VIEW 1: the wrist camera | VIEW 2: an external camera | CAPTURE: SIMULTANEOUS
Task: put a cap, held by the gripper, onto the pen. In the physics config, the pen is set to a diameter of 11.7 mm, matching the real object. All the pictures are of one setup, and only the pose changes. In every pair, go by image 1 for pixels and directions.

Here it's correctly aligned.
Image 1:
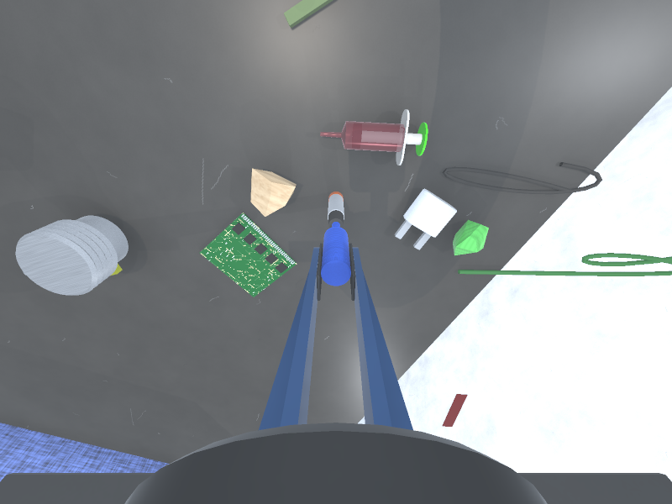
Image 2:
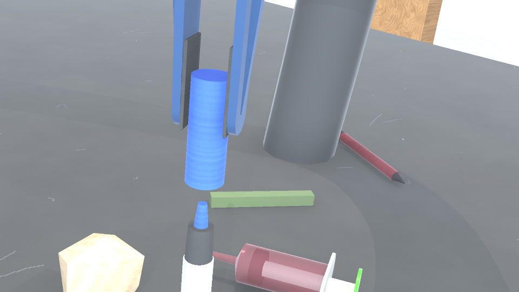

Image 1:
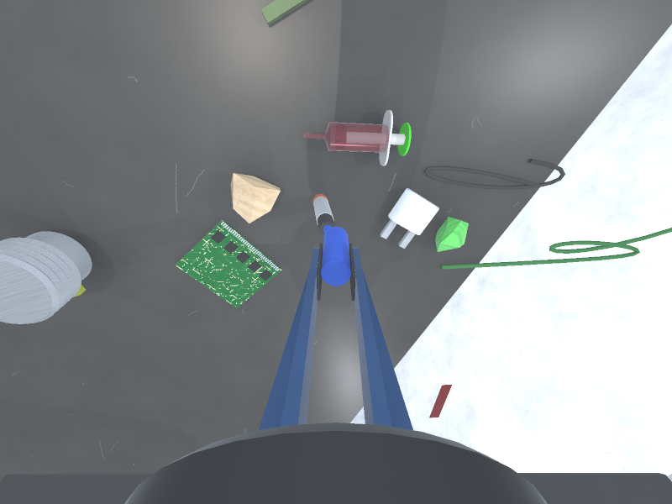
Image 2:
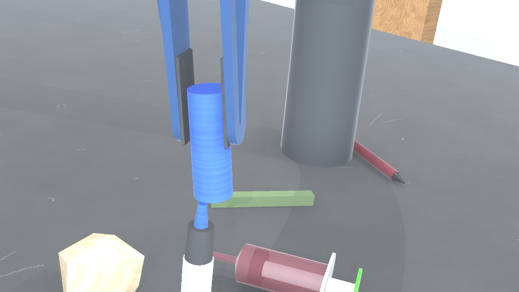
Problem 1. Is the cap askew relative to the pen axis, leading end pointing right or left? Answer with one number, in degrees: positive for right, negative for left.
7
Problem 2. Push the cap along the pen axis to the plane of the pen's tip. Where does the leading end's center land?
(335, 234)

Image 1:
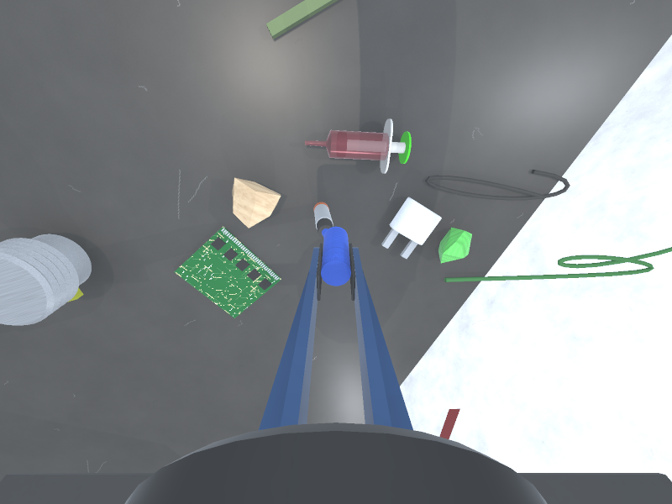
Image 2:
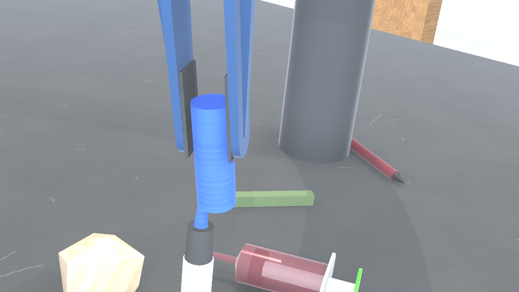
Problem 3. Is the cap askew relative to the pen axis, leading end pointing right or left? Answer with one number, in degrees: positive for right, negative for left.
7
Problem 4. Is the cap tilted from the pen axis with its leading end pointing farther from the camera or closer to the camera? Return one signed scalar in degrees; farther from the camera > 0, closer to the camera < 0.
-3
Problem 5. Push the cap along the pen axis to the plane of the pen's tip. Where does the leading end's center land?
(335, 236)

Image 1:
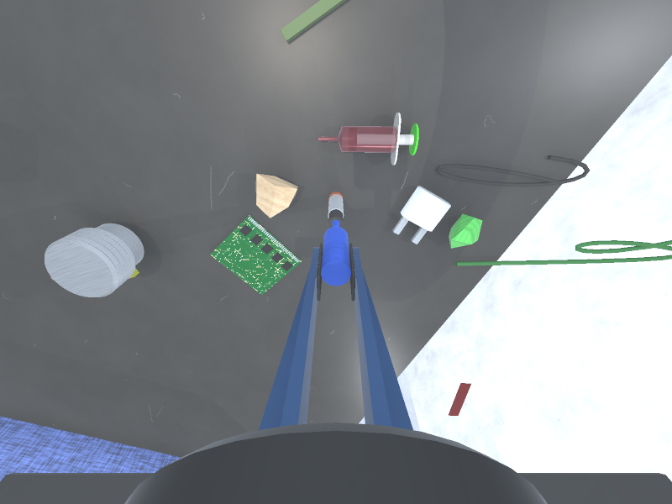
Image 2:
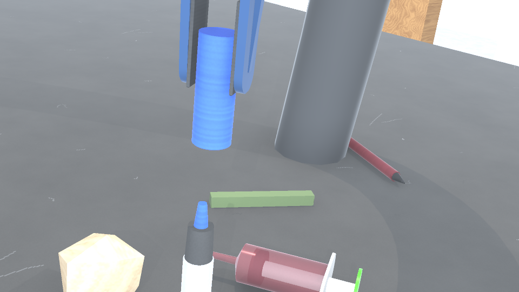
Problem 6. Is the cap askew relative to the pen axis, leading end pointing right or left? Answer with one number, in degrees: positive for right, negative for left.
0
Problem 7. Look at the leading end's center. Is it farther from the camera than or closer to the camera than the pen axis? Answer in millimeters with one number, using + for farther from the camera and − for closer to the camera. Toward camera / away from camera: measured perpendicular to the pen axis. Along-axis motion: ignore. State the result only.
-4.6
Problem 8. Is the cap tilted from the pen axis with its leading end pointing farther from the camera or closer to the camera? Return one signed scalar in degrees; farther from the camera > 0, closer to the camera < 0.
0
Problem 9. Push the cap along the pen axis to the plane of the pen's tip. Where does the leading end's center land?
(336, 222)

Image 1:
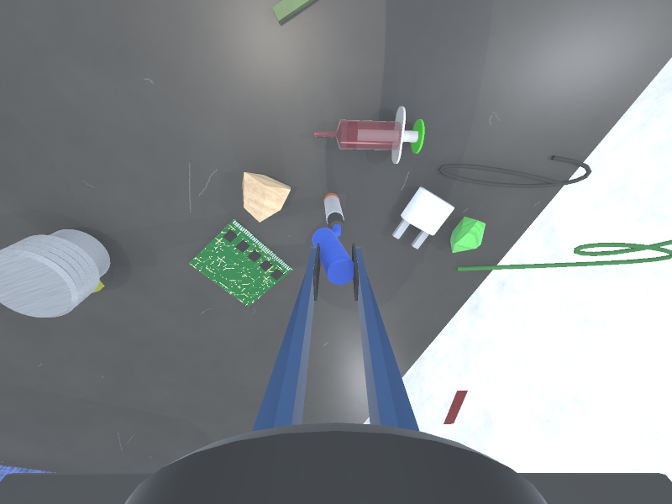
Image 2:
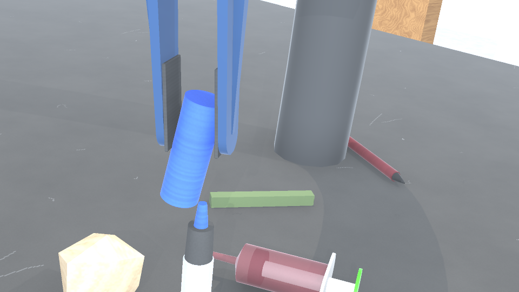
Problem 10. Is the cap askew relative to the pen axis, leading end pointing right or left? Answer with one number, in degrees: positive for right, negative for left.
-10
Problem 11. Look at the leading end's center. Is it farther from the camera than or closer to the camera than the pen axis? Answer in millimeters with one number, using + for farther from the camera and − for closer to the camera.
1.1
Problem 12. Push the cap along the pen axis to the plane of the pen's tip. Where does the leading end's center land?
(323, 237)

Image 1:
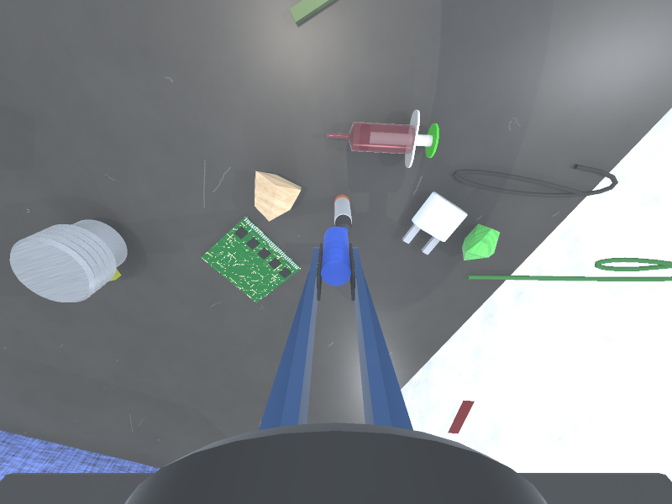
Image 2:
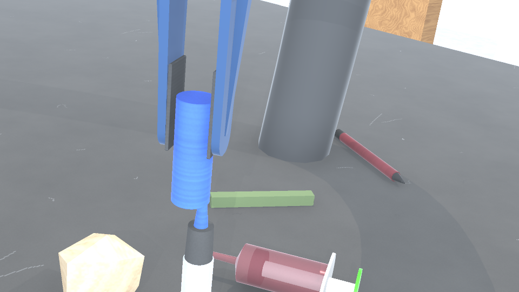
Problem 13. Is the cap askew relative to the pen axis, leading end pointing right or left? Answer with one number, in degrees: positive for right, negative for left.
0
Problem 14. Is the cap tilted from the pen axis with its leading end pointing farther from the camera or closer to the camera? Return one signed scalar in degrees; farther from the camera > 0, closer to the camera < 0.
0
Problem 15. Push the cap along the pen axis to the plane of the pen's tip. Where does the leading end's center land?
(336, 237)
